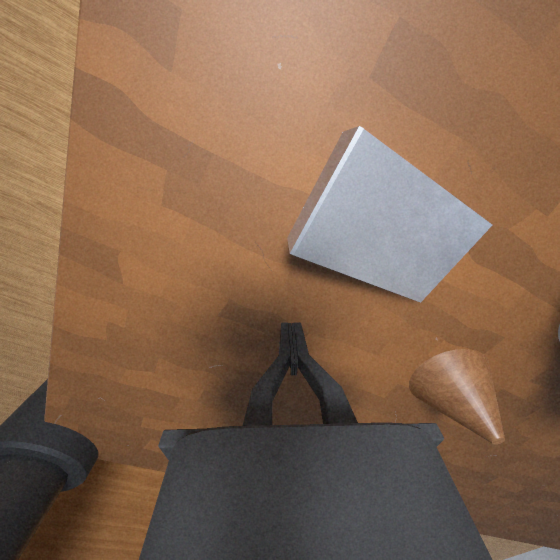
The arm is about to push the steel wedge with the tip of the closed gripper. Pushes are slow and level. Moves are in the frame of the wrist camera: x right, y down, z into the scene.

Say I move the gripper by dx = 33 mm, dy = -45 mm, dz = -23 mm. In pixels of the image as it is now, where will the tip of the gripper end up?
(355, 253)

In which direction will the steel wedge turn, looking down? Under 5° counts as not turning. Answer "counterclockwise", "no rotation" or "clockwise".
no rotation

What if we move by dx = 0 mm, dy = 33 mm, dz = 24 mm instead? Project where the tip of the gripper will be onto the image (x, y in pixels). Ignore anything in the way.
(289, 366)

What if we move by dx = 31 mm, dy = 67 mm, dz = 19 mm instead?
(333, 417)
